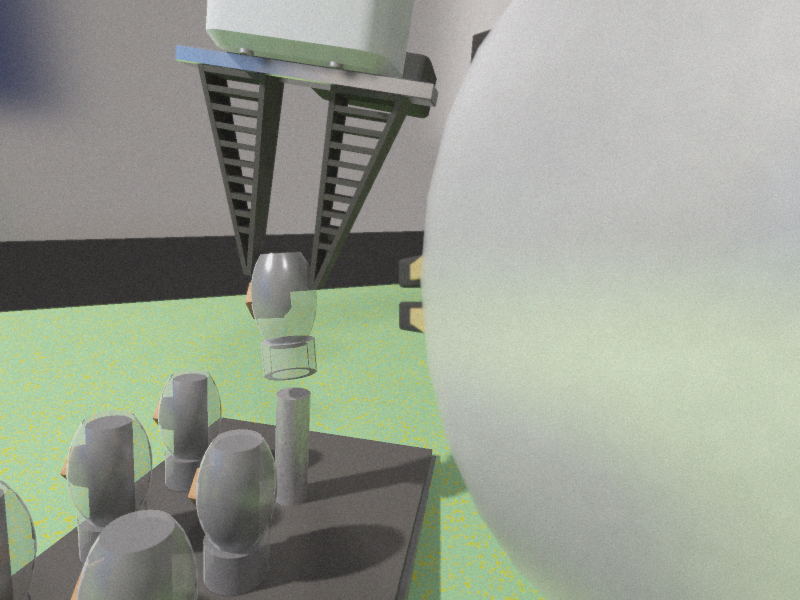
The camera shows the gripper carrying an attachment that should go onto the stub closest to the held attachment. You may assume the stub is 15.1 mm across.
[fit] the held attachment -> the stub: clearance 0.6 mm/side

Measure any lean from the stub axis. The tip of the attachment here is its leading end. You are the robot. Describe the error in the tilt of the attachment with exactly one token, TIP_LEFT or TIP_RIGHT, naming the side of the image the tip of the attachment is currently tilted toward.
TIP_RIGHT
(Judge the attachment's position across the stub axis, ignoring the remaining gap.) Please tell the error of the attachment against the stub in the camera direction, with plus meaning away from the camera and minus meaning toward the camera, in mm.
-3 mm
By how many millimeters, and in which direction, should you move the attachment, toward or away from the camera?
3 mm away from the camera
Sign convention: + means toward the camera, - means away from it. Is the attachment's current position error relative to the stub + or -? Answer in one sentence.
The error is +.
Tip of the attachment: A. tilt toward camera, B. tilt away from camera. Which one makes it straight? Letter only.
B
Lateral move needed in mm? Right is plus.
1 mm
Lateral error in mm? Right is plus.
-1 mm
